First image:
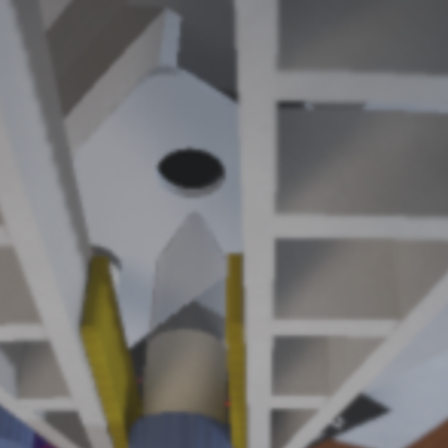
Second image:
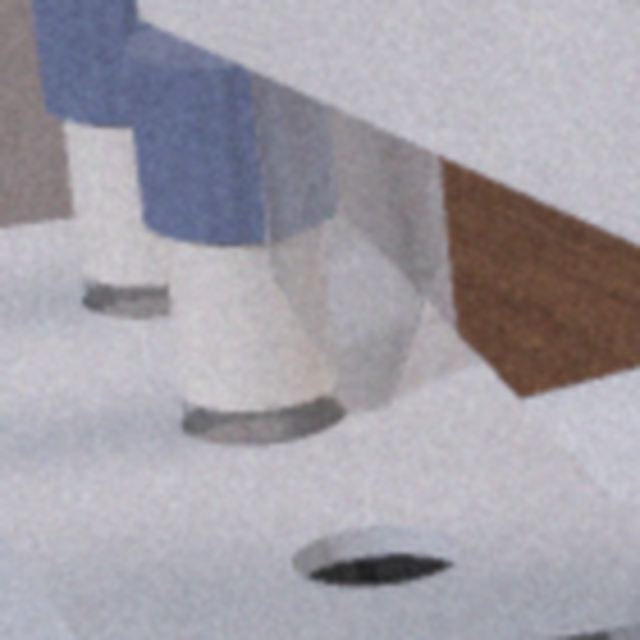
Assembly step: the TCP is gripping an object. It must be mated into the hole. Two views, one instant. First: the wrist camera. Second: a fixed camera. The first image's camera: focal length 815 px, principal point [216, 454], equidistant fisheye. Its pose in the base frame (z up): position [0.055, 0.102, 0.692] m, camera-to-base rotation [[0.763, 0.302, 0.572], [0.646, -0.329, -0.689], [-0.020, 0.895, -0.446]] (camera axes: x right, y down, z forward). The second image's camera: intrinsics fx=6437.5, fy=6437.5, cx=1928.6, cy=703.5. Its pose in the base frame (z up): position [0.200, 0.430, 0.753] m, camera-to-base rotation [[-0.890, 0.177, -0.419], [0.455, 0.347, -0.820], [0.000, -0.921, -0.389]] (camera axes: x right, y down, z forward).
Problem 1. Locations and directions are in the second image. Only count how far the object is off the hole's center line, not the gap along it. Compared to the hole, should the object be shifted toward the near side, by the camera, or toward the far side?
Toward the far side, 1.9 mm.
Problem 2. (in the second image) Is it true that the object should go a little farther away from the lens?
Yes
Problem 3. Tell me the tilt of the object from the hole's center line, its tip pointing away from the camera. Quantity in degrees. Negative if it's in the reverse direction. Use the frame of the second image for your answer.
-1
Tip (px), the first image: [195, 218]
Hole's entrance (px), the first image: [190, 173]
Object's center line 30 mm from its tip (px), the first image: [184, 389]
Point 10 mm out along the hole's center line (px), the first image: [188, 218]
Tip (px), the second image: [370, 405]
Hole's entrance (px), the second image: [378, 555]
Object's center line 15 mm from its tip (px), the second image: [347, 186]
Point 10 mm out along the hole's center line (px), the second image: [364, 415]
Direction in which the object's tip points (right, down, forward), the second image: [0.01, 0.93, 0.37]
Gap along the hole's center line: 11.3 mm
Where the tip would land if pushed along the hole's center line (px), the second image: [386, 565]
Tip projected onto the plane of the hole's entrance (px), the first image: [198, 167]
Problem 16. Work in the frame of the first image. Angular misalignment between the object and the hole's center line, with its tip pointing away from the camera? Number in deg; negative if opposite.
-1
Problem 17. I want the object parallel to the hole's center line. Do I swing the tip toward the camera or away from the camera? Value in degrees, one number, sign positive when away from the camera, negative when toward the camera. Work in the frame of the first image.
1
